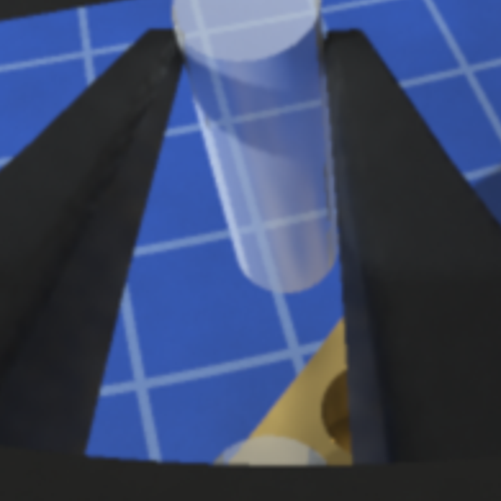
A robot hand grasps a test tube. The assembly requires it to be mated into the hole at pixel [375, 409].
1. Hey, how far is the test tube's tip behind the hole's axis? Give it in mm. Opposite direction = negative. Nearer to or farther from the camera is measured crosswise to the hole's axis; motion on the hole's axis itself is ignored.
24

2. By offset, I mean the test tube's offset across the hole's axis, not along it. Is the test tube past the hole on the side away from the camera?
Yes

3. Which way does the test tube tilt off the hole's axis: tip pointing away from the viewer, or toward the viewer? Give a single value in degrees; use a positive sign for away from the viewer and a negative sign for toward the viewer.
4

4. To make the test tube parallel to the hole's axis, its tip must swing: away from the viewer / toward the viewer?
toward
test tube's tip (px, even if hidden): (287, 249)
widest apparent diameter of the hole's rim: 108 px
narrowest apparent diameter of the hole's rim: 97 px
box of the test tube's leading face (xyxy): [242, 210, 332, 290]
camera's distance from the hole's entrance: 17.1 cm
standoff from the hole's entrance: 18 mm
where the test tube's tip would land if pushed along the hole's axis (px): (287, 292)
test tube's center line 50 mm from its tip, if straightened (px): (287, 70)
